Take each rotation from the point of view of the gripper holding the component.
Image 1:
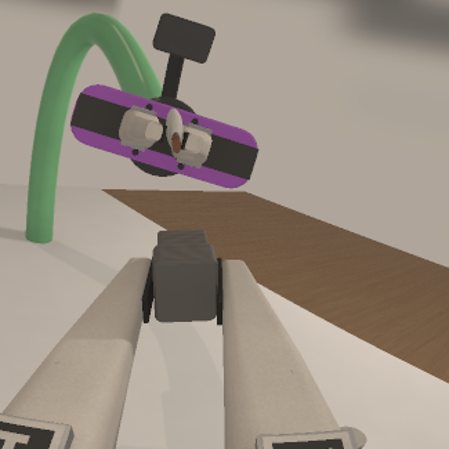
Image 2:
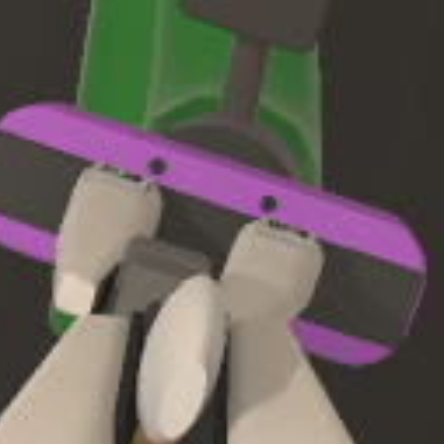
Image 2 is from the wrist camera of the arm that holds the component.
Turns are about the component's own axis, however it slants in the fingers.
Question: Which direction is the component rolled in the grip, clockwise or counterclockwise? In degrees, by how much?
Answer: clockwise, 20°
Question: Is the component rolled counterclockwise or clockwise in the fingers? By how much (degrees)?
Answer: clockwise, 20°
